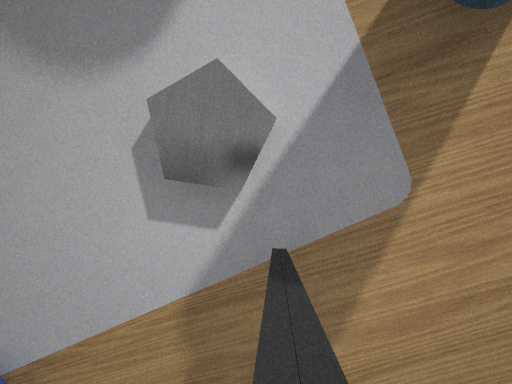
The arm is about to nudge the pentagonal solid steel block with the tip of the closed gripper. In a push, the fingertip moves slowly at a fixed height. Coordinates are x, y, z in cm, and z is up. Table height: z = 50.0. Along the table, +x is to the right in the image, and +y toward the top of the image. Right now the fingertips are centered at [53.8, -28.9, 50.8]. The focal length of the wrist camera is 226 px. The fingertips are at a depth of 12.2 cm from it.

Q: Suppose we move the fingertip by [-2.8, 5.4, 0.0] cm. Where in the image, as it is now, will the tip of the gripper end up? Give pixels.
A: [224, 156]

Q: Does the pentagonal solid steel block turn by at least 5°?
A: No.

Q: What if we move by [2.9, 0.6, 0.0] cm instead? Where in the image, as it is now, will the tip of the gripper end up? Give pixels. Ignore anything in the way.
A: [333, 248]
